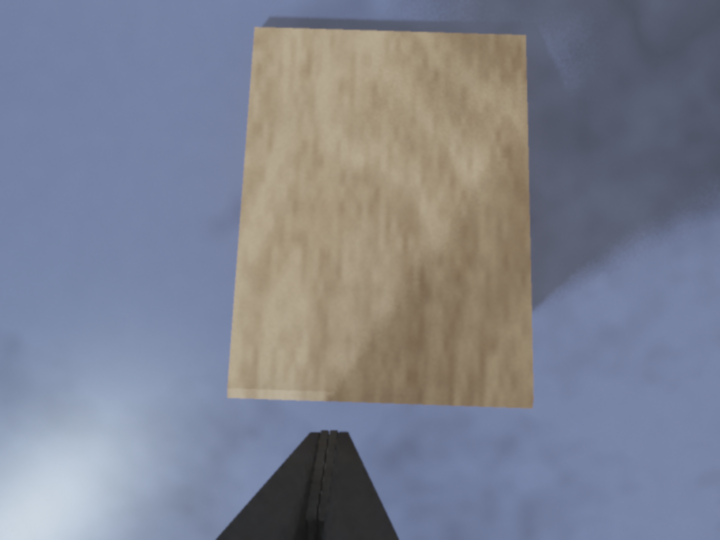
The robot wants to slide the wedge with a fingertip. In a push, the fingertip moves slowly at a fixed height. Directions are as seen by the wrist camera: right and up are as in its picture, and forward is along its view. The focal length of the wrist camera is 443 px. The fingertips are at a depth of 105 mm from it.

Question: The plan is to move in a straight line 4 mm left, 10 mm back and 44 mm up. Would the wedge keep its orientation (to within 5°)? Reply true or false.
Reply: false

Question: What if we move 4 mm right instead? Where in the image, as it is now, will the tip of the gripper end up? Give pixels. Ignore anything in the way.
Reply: (347, 443)

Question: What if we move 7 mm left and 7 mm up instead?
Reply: (298, 415)

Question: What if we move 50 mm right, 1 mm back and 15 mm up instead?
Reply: (544, 379)

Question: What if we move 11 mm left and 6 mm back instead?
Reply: (279, 454)

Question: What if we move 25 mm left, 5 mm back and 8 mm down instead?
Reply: (218, 488)
